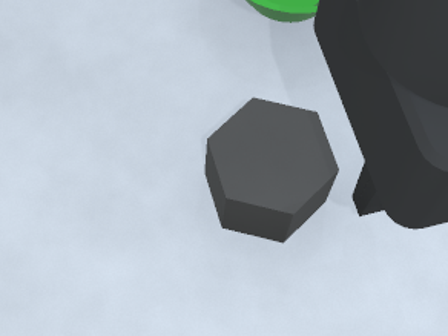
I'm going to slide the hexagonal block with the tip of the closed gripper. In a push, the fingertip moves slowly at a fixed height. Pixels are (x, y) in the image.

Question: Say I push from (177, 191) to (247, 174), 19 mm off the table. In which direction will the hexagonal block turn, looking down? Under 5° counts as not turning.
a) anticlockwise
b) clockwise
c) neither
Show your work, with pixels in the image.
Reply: In the image, it goes mostly right.
The center of mass is at (268, 171).
The push's line passes through the center of mass.
Pushing right, through the center of mass, slides it with almost no turn.
Answer: c
